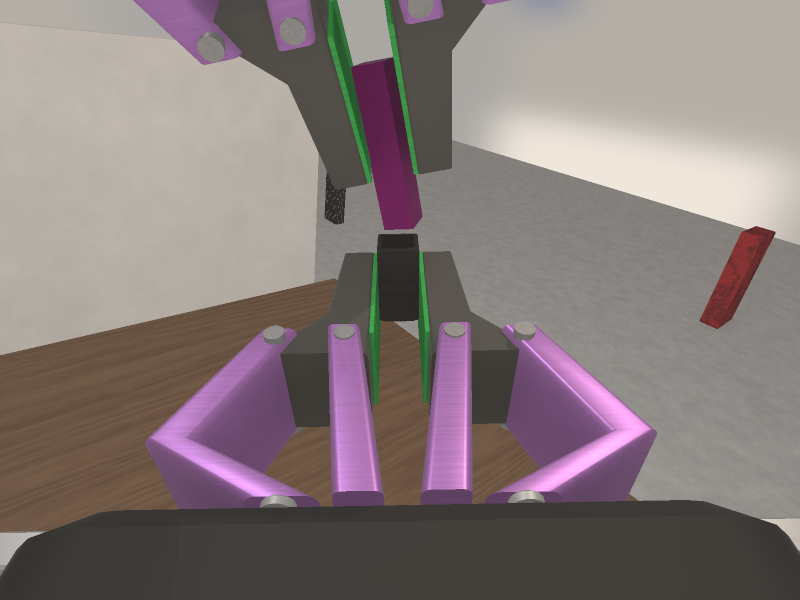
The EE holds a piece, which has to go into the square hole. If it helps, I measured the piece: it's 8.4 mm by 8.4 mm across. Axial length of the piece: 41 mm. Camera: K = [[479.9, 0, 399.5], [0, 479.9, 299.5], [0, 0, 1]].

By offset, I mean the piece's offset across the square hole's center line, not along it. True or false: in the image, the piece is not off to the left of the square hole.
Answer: True
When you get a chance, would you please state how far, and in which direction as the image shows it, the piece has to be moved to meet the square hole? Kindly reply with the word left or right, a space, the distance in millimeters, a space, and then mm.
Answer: left 2 mm
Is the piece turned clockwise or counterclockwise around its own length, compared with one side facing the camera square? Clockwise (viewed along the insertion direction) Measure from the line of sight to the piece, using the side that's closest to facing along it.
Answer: Clockwise
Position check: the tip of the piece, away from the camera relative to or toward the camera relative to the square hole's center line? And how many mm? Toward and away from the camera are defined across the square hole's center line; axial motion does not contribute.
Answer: Away, 1 mm
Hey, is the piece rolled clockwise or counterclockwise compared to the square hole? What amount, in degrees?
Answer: Clockwise, 20 degrees
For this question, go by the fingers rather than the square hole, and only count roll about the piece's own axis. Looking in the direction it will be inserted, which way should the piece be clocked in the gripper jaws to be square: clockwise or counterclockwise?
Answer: Counterclockwise
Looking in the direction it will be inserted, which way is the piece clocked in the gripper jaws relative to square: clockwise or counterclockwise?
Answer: Clockwise
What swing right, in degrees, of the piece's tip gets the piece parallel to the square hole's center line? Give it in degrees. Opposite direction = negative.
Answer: -10
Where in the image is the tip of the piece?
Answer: (403, 223)
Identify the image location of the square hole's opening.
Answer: (397, 241)
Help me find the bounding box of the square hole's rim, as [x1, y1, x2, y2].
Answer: [381, 234, 414, 248]
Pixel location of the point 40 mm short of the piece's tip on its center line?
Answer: (373, 64)
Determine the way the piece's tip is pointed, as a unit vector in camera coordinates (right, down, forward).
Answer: [0.18, 0.85, 0.50]
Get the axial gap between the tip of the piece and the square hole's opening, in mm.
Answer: 5 mm
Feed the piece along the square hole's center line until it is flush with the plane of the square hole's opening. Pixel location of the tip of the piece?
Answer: (403, 239)
